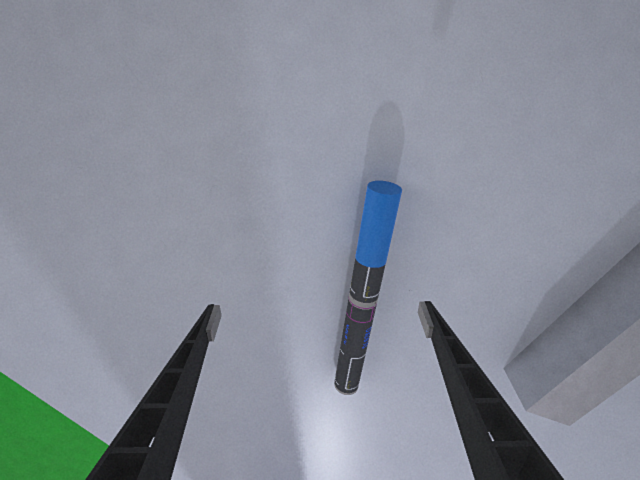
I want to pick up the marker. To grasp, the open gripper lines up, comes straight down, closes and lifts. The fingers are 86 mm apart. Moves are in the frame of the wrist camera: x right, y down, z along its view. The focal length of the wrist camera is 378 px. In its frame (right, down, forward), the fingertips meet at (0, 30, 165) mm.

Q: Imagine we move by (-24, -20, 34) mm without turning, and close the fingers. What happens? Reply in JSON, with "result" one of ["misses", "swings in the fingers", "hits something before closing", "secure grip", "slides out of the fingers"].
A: {"result": "hits something before closing"}
